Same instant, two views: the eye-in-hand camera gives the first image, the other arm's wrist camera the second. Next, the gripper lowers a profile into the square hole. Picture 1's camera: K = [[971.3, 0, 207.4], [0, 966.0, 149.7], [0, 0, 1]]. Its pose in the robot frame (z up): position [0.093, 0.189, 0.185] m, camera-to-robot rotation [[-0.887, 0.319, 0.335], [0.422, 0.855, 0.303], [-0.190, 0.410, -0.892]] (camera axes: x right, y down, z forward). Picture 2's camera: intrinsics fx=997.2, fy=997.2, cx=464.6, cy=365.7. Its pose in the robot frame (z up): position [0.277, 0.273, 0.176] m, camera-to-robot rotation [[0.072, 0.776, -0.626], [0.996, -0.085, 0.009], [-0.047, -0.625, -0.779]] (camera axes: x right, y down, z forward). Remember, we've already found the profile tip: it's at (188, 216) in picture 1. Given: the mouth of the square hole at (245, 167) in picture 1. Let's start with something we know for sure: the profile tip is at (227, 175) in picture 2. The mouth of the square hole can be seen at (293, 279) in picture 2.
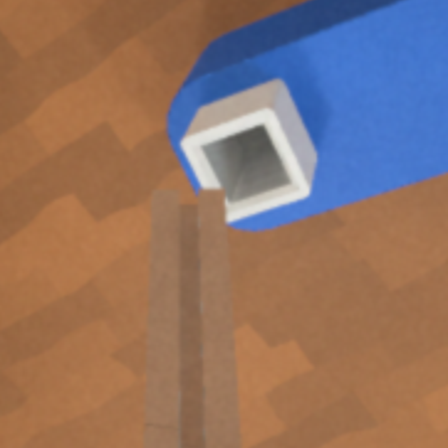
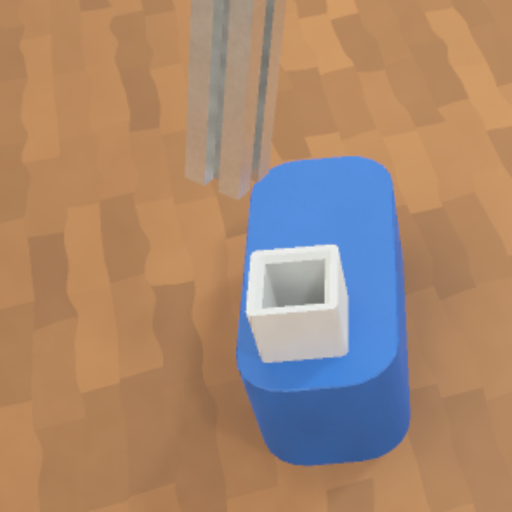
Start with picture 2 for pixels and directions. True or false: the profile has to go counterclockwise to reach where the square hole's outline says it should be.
True.
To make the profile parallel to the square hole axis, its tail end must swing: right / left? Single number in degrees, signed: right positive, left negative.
-17
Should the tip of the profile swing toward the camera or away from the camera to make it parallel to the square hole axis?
away
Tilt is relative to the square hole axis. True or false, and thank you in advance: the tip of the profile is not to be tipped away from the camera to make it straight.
False
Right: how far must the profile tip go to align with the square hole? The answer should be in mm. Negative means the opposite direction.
+6.2
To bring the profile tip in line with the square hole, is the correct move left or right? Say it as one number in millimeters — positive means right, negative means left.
+6.2
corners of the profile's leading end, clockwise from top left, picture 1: (151, 189), (224, 188), (224, 242), (154, 243)
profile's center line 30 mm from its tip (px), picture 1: (191, 383)
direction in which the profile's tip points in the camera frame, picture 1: [-0.03, -0.59, 0.81]
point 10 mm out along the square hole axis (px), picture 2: (283, 241)
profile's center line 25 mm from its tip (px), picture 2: (237, 37)
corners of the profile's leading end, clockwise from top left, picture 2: (184, 177), (217, 151), (268, 173), (238, 200)
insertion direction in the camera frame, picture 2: [0.05, 0.62, 0.78]
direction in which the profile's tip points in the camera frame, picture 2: [-0.22, 0.70, 0.68]
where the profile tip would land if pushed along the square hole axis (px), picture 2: (261, 286)
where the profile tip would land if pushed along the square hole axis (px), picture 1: (223, 139)
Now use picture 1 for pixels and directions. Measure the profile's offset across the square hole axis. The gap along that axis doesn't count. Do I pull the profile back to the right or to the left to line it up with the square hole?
right
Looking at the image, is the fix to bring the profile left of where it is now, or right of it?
The fix is to bring it right.
